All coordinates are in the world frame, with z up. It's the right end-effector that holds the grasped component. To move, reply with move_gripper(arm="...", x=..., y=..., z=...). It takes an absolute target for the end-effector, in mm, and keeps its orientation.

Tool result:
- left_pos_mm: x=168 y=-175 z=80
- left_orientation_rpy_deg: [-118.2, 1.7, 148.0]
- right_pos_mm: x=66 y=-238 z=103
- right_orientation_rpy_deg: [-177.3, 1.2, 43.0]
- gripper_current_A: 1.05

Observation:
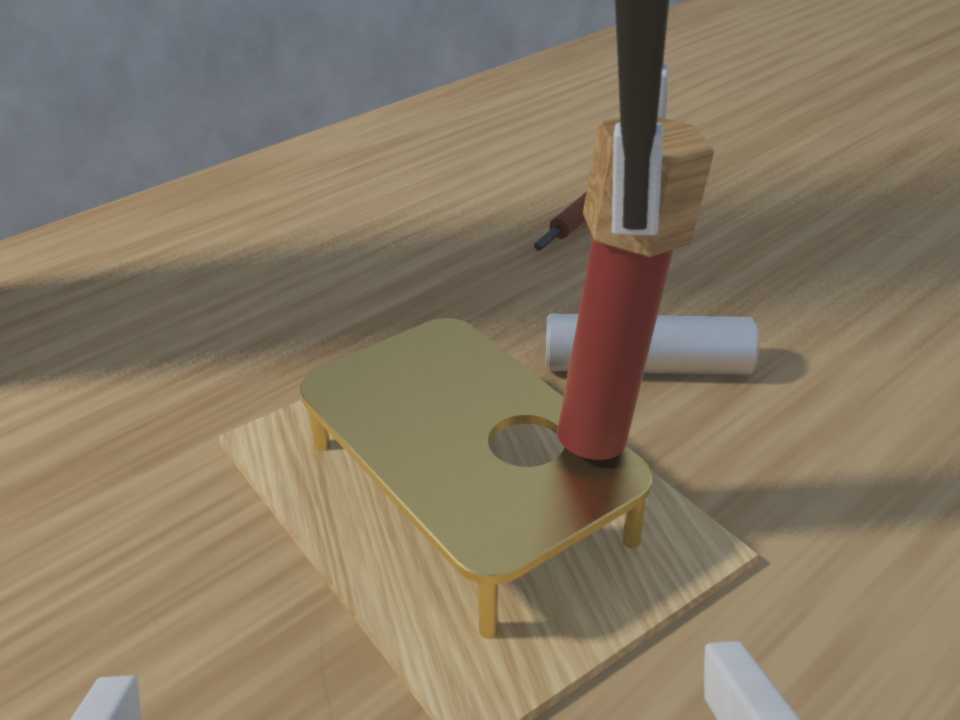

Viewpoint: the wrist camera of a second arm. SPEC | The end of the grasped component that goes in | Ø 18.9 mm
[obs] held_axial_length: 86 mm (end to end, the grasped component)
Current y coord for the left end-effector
-175

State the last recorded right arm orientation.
[-177.3, 1.2, 43.0]
